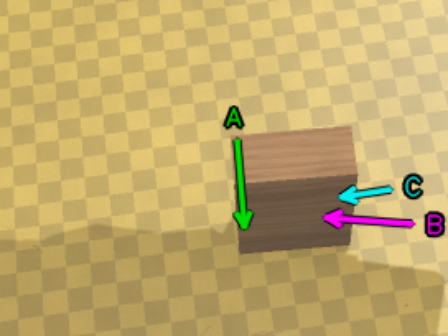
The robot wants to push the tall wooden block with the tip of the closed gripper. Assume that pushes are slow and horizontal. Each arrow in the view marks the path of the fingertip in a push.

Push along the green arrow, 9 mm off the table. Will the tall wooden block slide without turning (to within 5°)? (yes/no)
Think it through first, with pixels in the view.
The push goes from (237, 140) to (244, 226).
In the view, it goes mostly down.
The center of mass is at (292, 192). Projected to the push's height, it's at (292, 217).
The push's line passes left of the center of mass.
Pushing down, left of the center of mass, turns it counterclockwise.
Answer: no
